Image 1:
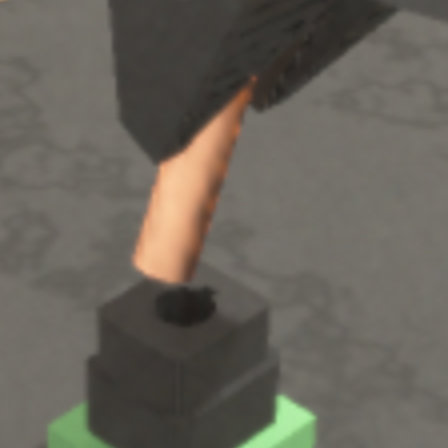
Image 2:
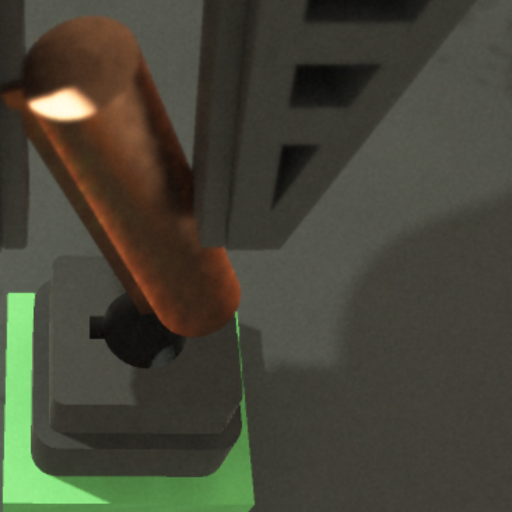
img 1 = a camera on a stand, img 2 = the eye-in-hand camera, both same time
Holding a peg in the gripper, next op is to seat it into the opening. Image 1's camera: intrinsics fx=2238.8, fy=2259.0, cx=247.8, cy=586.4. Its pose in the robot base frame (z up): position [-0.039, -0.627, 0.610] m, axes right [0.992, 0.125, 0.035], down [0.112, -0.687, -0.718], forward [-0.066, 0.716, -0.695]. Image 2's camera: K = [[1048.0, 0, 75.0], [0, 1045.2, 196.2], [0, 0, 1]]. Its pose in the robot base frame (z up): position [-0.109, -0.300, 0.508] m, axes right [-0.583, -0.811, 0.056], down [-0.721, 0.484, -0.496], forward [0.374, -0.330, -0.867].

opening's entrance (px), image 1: [183, 306]
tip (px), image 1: [163, 268]
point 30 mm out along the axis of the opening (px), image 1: [186, 145]
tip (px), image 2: [196, 296]
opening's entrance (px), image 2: [145, 328]
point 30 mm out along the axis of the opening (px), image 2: [181, 206]
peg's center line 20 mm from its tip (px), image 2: [152, 209]
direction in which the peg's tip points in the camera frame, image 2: [0.31, 0.49, 0.81]
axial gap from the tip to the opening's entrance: 10 mm
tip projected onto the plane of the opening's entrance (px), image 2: [183, 329]
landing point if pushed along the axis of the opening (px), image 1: [163, 318]

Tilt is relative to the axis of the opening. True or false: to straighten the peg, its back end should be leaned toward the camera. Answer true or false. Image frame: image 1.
true

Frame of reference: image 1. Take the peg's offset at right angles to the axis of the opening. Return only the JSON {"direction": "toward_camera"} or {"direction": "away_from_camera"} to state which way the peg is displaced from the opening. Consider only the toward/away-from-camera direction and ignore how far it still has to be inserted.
{"direction": "toward_camera"}

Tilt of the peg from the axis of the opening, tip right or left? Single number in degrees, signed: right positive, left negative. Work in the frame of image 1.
-15

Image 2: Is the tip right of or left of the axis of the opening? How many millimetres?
4 mm right

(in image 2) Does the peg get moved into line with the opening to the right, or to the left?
left
